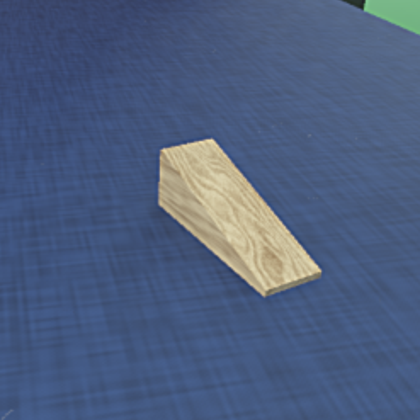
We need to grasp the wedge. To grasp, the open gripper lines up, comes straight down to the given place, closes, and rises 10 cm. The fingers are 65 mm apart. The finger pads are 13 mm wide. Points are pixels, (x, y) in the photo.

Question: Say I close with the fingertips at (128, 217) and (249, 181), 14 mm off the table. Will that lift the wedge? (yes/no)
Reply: yes
